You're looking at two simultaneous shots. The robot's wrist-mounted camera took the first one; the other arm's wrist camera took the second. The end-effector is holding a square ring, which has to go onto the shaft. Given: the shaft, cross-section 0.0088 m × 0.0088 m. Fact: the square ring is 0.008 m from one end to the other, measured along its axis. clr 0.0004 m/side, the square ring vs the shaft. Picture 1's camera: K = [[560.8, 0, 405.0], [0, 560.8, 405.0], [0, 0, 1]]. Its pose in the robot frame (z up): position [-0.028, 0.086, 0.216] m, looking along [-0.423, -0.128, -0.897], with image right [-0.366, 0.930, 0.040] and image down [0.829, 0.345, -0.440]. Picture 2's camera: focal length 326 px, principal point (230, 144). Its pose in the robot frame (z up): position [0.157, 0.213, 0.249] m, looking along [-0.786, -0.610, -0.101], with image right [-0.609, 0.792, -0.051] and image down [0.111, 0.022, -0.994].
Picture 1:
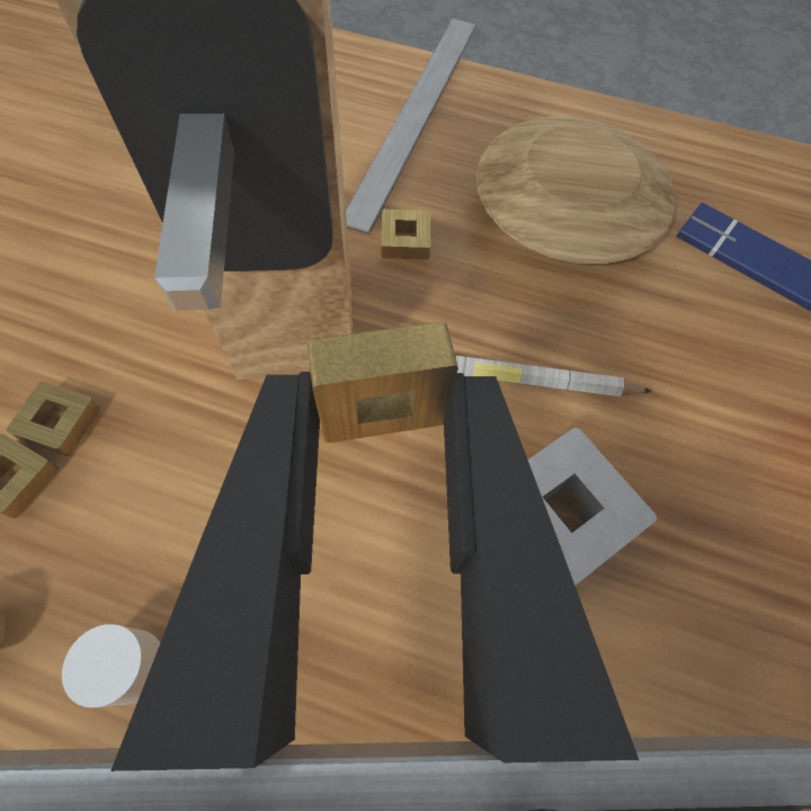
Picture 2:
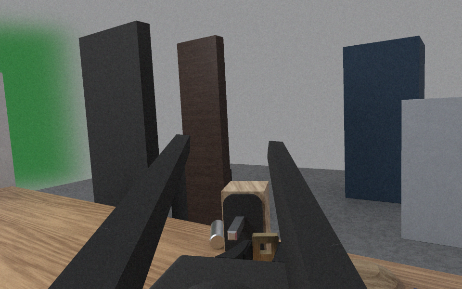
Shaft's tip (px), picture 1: (188, 300)
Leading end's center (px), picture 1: (377, 365)
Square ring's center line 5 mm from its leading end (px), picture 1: (382, 390)
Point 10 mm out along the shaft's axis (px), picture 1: (182, 349)
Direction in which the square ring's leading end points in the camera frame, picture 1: [-0.18, -0.89, 0.43]
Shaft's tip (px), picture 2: (231, 236)
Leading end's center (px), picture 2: (265, 244)
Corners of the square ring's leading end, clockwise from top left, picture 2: (252, 232), (278, 232), (278, 257), (253, 257)
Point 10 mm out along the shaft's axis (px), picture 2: (229, 240)
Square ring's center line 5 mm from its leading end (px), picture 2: (265, 247)
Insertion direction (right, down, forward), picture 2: [0.21, -0.11, 0.97]
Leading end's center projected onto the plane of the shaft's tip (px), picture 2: (267, 238)
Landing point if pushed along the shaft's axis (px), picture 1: (374, 298)
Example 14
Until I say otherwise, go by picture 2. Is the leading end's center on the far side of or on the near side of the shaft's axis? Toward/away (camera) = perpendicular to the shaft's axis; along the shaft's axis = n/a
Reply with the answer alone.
Near side
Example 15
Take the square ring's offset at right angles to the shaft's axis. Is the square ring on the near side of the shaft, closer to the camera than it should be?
Yes
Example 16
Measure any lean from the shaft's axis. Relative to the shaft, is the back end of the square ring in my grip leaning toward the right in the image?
Yes
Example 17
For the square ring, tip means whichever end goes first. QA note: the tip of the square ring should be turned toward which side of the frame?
Right
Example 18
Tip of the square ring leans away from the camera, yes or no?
Yes
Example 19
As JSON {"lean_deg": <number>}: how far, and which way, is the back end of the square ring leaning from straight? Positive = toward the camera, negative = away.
{"lean_deg": 2.6}
